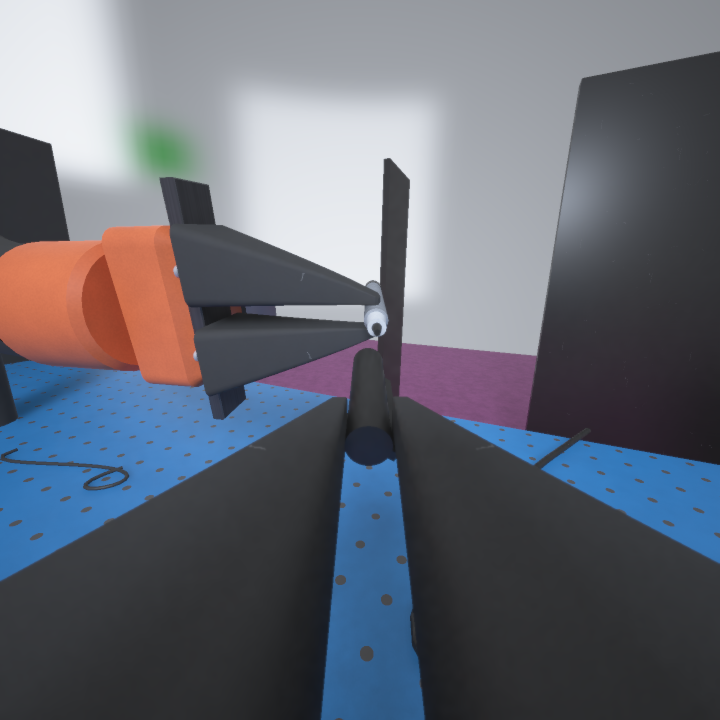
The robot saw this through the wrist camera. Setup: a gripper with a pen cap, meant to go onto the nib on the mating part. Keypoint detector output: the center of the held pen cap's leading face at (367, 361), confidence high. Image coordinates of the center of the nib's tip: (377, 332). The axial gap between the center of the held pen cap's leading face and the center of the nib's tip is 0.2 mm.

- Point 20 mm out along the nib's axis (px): (379, 355)
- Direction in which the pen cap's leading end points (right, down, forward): [0.02, -0.38, 0.93]
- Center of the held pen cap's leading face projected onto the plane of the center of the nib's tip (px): (367, 361)
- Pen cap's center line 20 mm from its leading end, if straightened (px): (368, 389)
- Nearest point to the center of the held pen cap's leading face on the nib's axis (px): (377, 332)

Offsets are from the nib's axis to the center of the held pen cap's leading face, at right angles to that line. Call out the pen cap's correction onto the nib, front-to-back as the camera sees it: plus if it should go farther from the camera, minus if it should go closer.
-9.5 mm

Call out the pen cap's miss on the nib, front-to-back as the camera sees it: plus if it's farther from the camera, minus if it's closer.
+9.5 mm
